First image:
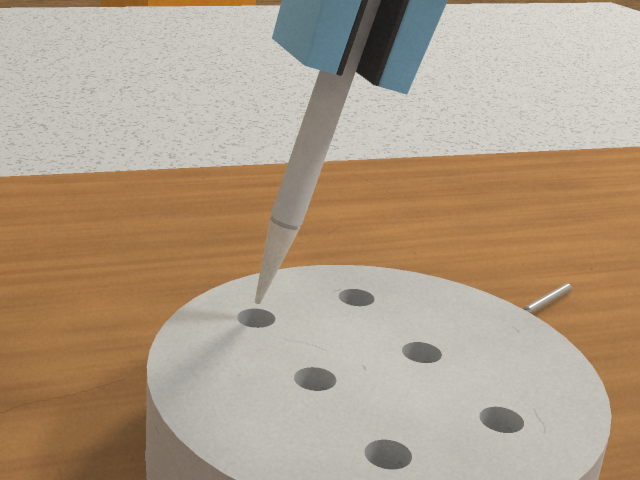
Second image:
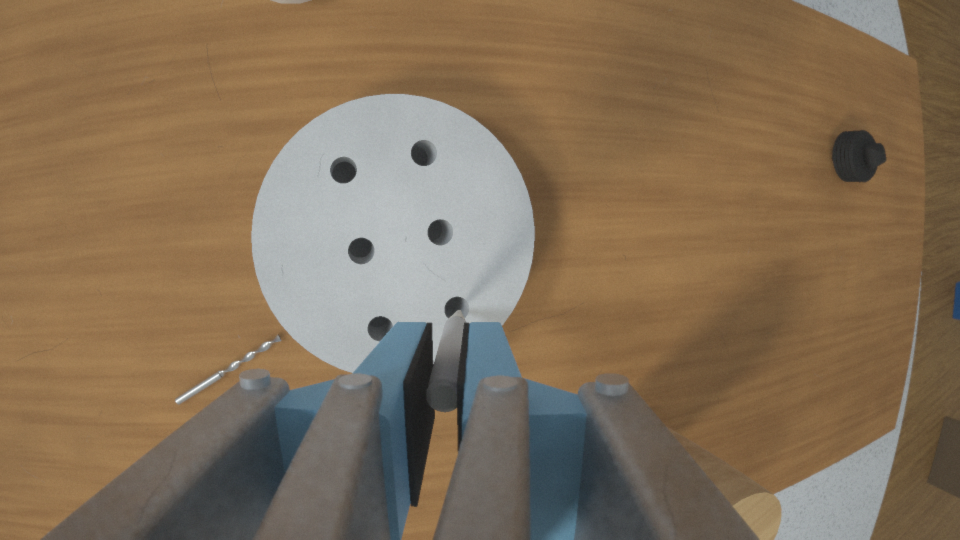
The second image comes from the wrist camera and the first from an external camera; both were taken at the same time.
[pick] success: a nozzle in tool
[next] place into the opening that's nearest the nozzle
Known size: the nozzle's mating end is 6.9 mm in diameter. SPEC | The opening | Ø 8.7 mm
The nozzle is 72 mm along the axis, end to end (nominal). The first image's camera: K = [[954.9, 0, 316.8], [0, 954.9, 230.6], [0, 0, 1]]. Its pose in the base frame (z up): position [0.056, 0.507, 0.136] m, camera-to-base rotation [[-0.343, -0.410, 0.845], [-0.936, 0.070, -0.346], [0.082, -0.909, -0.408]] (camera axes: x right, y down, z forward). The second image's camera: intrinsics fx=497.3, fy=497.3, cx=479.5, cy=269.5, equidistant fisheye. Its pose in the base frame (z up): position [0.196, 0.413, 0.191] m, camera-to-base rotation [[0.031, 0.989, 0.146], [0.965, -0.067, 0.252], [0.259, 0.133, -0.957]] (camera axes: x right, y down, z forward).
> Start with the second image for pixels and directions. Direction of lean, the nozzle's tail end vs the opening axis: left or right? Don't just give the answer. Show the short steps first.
Leading end at (459, 311)
50 mm back along its center line: (450, 360)
If it were straight, that would be at (505, 356)
The difference has a component of 53.1 px left
At about 4.1 px/mm, that's 53.1 / 4.1 = 13.0 mm
Its tail end leans asin(13.0 / 50) = 15° that way, so its leading end points right
Answer: left
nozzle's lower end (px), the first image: (257, 302)
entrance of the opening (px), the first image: (256, 317)
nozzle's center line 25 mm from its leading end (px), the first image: (292, 201)
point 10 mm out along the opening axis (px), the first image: (258, 278)
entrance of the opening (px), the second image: (456, 309)
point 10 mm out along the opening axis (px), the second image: (463, 315)
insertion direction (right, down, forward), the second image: [-0.26, -0.13, 0.96]
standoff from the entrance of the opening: 3.8 mm
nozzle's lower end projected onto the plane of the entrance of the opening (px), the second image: (456, 309)
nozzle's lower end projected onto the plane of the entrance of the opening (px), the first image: (256, 317)
